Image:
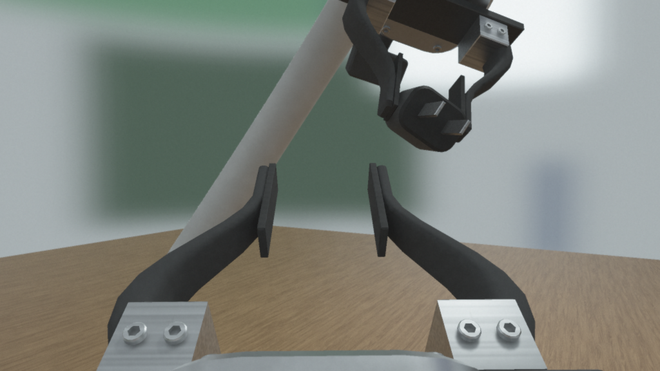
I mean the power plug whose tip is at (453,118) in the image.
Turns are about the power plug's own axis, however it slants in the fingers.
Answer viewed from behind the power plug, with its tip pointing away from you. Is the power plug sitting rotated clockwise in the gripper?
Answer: no
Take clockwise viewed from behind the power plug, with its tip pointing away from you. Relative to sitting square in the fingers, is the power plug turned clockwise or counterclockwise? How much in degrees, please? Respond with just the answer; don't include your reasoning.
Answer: counterclockwise, 16°
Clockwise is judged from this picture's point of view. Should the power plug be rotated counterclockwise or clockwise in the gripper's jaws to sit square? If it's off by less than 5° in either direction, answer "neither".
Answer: counterclockwise
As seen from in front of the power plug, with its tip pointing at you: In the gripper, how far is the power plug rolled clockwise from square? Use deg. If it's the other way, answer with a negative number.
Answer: +16
